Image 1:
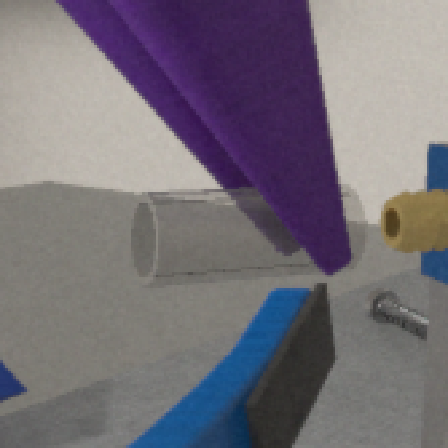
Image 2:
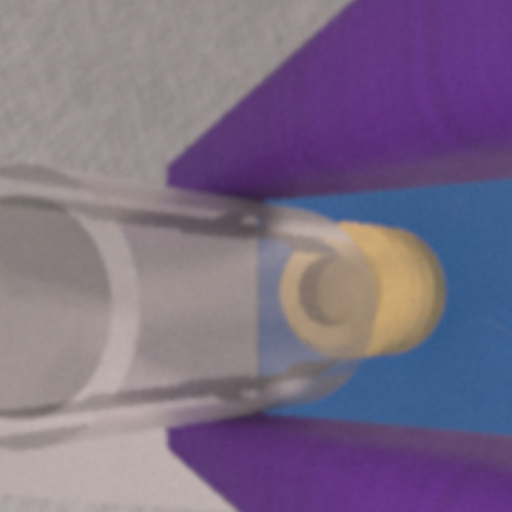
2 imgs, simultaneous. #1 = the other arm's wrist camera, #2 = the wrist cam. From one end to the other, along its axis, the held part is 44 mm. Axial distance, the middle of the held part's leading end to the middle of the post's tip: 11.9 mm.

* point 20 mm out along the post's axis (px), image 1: (309, 229)
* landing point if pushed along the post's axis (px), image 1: (395, 224)
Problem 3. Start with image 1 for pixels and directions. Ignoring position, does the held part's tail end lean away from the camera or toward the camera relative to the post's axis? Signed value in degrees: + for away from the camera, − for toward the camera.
0
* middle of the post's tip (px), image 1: (391, 223)
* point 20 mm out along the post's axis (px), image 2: (246, 290)
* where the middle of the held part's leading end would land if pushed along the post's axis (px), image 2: (330, 306)
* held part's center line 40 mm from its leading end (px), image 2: (48, 307)
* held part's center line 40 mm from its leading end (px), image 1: (163, 238)
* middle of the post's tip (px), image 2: (330, 291)
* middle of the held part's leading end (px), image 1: (347, 227)
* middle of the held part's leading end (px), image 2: (283, 307)
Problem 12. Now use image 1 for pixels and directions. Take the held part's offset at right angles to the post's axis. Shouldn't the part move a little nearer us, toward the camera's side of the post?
No
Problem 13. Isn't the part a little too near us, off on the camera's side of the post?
Yes
